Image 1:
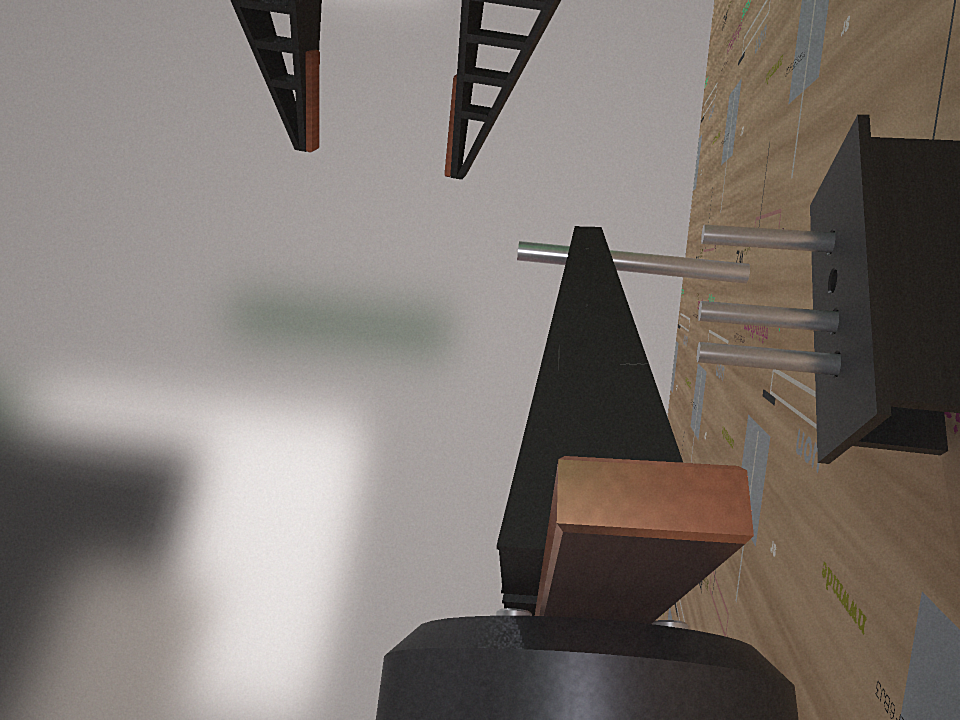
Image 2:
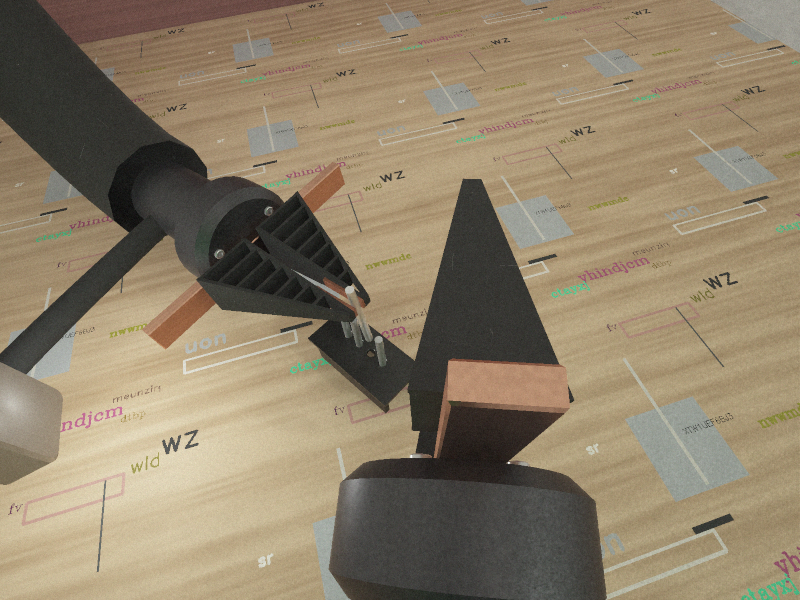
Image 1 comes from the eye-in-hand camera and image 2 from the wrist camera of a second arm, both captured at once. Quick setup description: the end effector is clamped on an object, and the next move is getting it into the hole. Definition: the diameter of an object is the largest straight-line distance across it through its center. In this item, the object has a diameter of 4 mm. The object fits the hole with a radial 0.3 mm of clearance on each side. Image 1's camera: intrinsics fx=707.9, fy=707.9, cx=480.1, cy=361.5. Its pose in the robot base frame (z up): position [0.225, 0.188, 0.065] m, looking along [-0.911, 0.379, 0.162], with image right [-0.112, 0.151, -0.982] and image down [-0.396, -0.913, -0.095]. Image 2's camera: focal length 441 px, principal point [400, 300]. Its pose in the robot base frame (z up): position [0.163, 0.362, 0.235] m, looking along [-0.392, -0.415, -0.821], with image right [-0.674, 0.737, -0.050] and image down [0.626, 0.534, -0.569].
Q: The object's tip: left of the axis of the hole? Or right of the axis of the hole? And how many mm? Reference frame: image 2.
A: Right, 1 mm

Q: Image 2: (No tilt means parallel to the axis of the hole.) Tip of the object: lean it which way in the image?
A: Left

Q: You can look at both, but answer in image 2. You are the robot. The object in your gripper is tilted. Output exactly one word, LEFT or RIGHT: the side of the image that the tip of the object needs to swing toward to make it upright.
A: LEFT

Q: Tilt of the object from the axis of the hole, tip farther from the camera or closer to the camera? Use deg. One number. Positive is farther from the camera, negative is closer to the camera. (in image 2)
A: +1.9

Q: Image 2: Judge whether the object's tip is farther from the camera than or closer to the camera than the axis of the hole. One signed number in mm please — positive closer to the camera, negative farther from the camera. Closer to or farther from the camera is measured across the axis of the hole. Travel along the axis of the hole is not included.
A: 0
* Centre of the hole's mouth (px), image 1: [832, 281]
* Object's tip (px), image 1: [746, 273]
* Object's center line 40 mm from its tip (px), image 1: [548, 253]
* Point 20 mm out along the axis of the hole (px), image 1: [726, 273]
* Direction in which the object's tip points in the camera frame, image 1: [0.99, 0.11, -0.07]
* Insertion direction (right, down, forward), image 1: [0.98, 0.10, -0.16]
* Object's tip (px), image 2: [369, 338]
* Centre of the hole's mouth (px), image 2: [370, 352]
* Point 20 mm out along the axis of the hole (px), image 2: [366, 334]
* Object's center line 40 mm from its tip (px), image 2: [352, 297]
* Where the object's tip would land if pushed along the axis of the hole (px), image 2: [372, 352]
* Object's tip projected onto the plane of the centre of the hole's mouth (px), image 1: [831, 279]
